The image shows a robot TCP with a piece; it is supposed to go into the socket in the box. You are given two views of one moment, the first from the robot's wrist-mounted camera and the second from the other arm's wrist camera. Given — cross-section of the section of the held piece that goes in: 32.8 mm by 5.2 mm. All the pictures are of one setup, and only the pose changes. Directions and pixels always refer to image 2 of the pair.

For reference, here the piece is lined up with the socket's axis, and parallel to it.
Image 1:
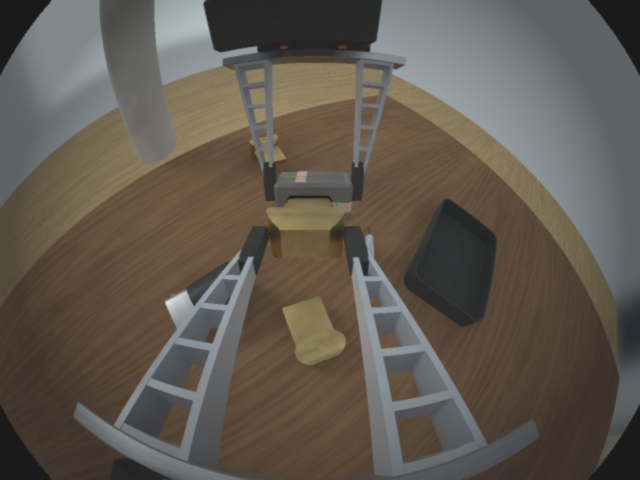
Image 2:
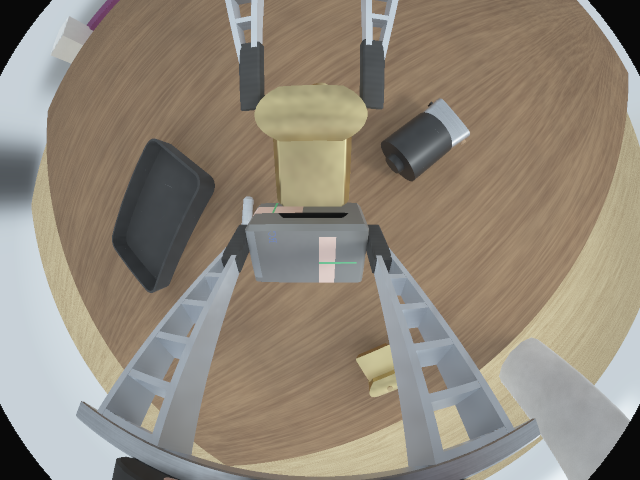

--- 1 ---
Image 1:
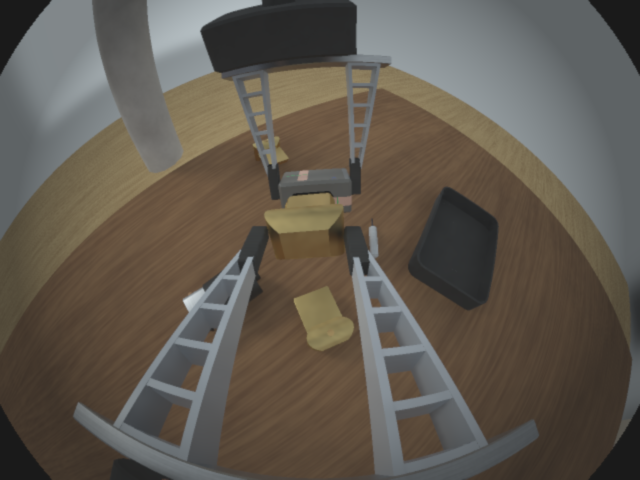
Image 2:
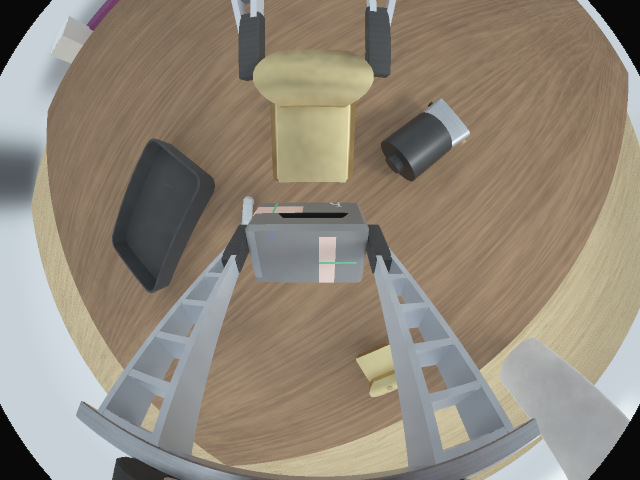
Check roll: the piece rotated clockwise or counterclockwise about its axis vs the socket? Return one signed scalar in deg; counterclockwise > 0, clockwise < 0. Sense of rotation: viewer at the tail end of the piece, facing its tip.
+1
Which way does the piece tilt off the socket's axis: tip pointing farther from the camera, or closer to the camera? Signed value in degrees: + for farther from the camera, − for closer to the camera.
-3
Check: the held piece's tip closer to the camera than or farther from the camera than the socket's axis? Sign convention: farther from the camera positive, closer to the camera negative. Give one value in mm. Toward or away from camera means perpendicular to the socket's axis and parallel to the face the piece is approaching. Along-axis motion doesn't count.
-5.9
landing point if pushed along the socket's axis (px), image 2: [313, 220]
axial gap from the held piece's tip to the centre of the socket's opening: 18.4 mm

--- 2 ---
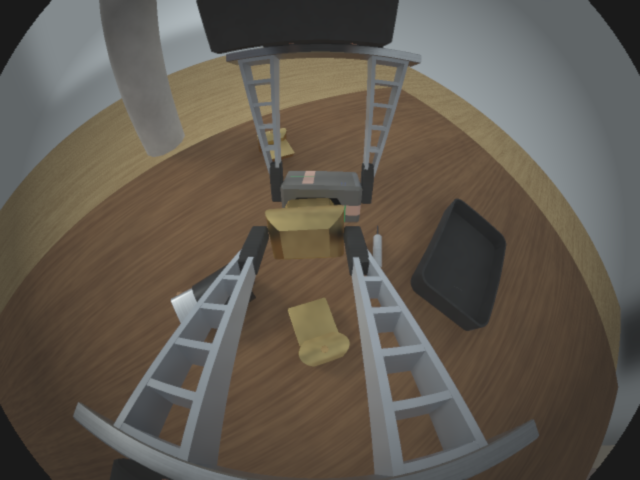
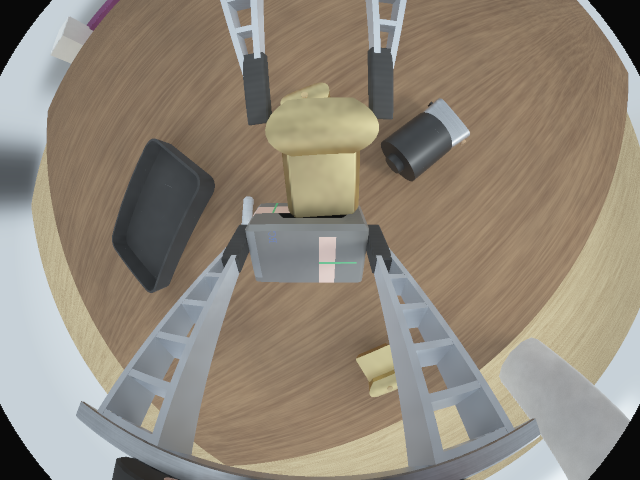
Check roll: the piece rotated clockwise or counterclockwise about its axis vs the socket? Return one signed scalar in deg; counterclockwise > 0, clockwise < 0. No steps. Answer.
+3
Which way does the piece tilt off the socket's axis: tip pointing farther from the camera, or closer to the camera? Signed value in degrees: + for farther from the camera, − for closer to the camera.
+3
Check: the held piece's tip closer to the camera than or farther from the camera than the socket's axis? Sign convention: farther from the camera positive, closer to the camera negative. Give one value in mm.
+0.3
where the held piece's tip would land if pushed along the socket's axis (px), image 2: [324, 214]
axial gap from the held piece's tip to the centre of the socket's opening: 0.9 mm

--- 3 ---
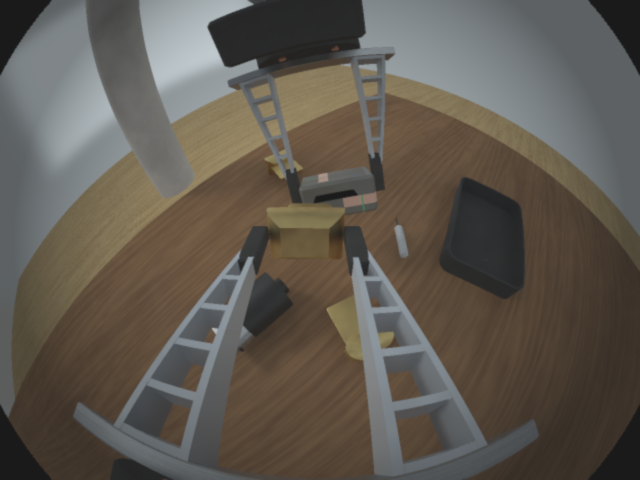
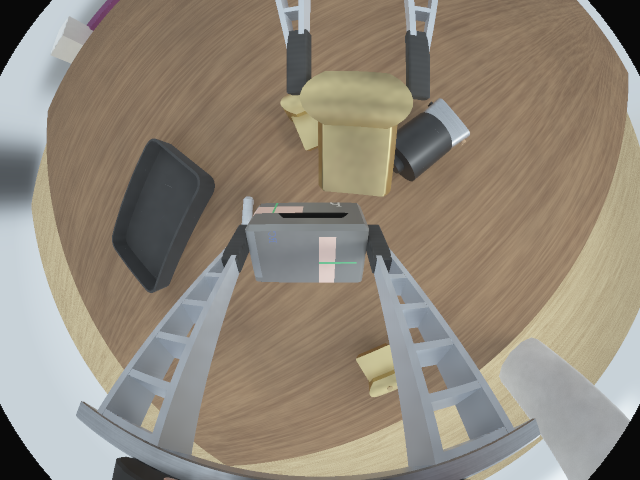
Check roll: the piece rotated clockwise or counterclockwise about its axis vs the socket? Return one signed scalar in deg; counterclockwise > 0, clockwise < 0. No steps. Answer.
-12
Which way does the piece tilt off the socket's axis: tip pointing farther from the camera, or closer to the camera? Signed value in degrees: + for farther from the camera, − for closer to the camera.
+1
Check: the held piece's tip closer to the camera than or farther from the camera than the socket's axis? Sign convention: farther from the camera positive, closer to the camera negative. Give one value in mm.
+1.4
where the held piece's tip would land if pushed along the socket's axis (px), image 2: [352, 215]
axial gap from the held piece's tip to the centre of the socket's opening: 11.5 mm

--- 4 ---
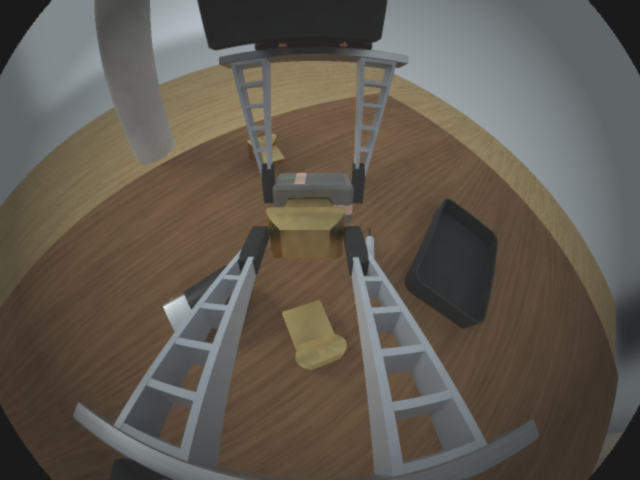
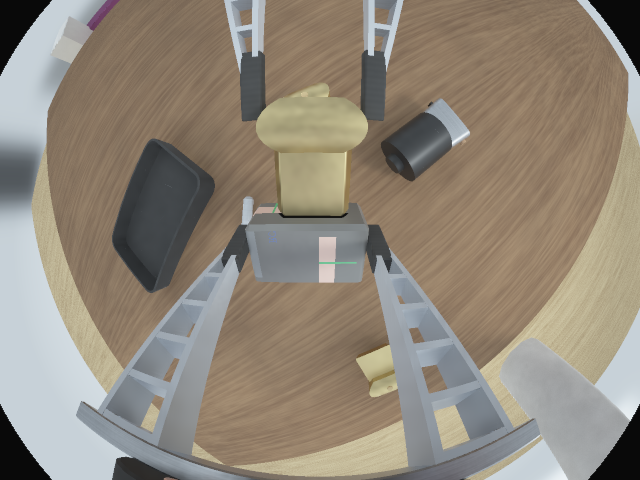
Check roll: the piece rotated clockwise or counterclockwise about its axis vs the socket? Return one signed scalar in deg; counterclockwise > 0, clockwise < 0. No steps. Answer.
0
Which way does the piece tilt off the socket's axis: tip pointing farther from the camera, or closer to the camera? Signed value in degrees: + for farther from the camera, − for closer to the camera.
+1
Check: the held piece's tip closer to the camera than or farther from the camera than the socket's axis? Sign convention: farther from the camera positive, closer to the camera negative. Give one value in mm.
0.0
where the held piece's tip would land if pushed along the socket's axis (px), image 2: [313, 215]
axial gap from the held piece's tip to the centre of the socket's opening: 1.0 mm
